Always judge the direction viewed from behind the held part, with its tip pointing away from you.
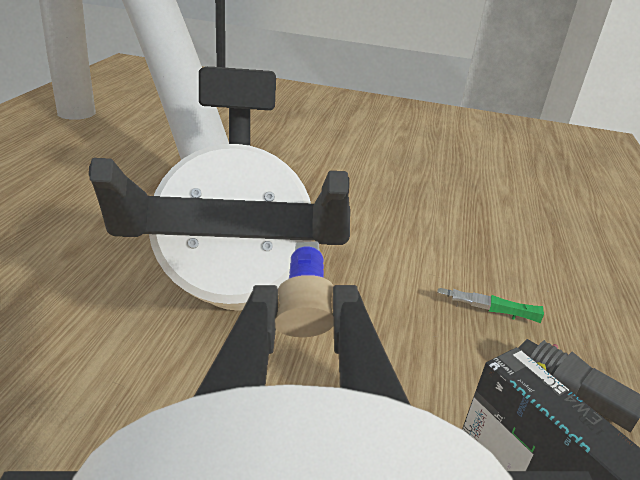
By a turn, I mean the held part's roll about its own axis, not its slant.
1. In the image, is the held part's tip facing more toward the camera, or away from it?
Away
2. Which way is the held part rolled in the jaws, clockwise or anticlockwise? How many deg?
Anticlockwise, 5 degrees
